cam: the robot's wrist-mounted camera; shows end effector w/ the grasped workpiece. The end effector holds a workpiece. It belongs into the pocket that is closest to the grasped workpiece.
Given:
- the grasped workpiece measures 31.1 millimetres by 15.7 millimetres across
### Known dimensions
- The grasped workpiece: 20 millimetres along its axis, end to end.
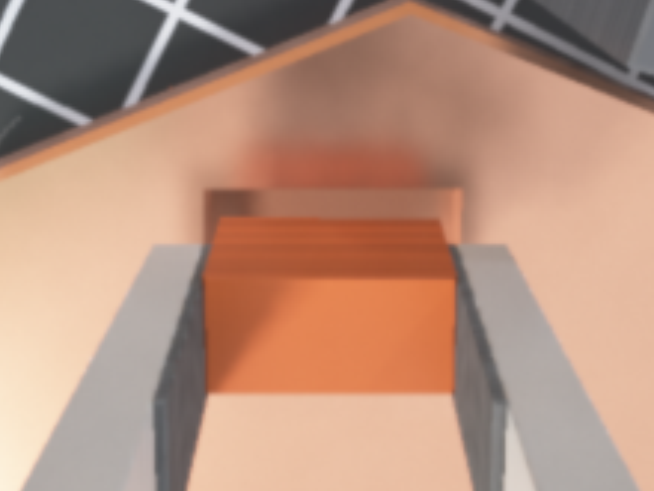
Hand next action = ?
It's lined up and straight, so guide it straight in.
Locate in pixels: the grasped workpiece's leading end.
(330, 269)
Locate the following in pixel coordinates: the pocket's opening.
(332, 262)
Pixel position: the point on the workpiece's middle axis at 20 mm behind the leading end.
(329, 336)
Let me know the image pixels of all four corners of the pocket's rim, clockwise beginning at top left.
(203, 189), (461, 189), (458, 334), (206, 334)
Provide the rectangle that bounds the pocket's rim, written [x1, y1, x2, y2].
[203, 189, 461, 334]
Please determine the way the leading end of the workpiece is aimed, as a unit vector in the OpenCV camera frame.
[0.00, -0.17, 0.99]
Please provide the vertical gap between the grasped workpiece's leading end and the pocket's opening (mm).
6.9 mm
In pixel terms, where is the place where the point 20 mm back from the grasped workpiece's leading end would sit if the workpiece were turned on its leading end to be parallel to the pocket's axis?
(330, 336)
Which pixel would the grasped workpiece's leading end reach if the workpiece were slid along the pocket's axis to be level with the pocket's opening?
(330, 250)
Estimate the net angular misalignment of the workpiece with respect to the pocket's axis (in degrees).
0°
